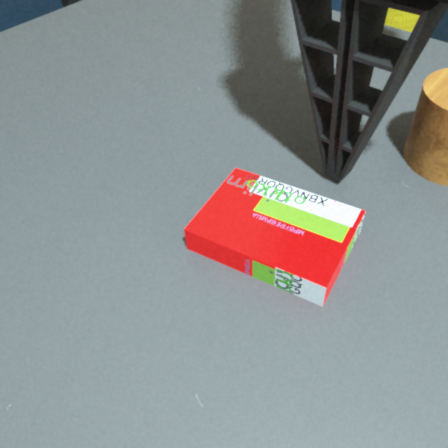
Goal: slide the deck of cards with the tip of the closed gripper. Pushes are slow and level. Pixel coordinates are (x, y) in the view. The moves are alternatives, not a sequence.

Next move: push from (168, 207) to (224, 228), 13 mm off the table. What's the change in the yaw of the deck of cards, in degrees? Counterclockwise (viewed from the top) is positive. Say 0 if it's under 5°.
8

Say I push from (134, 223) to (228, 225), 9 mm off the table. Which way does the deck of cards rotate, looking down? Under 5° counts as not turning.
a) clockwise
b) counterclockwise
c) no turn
c

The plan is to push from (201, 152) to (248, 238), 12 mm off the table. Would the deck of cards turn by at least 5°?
Yes.
